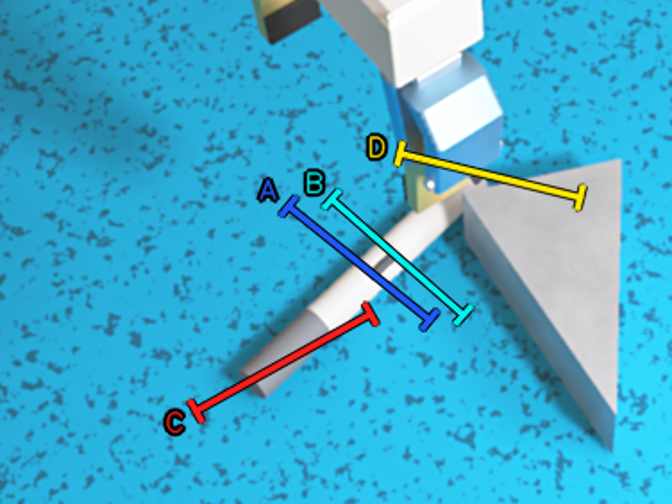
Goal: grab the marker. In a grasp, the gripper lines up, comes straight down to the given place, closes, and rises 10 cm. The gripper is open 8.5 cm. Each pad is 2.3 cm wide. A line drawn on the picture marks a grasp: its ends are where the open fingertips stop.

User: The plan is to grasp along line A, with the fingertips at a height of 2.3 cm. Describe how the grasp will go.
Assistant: The fingers miss it, and close on air.
